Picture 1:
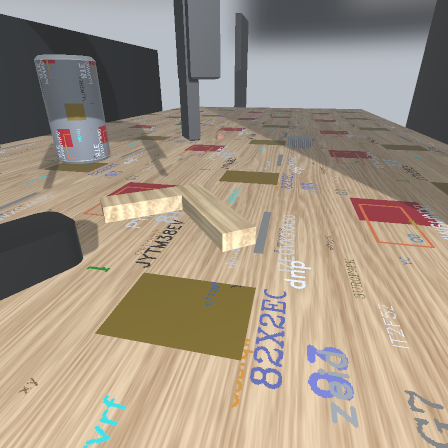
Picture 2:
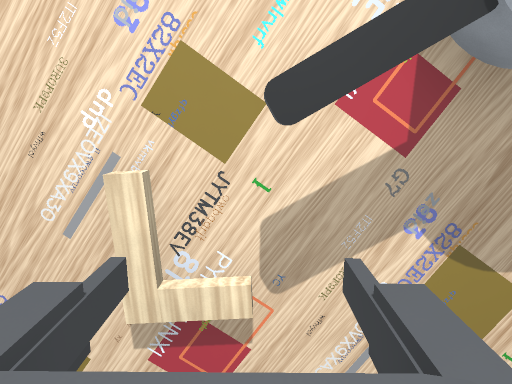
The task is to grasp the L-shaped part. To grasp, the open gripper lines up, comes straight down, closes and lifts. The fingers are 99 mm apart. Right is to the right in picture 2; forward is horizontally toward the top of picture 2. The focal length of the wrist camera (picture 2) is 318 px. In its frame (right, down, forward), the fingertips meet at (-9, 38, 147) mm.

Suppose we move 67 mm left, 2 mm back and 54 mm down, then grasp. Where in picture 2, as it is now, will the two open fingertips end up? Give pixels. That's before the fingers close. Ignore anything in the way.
(57, 236) and (214, 236)

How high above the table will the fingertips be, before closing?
8 mm

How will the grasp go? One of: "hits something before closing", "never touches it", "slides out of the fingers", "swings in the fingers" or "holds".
holds

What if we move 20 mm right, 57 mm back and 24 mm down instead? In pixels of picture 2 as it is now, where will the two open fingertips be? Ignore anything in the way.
(188, 346) and (361, 347)

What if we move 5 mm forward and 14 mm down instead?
(138, 250) and (336, 251)
